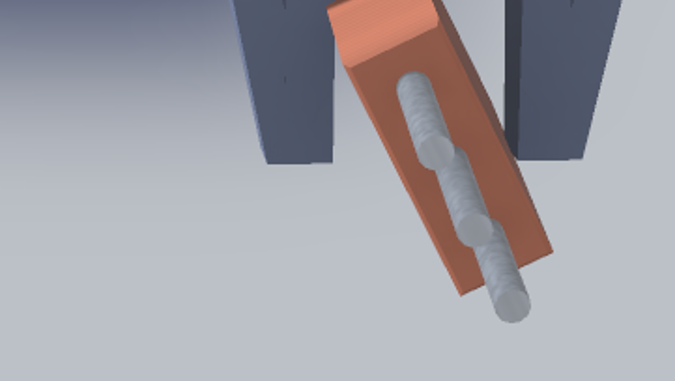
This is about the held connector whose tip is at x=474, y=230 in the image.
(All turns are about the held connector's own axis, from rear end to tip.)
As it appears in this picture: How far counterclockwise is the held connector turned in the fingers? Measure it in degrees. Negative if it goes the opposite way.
27
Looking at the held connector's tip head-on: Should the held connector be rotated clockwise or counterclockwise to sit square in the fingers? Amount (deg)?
Clockwise, 27 degrees
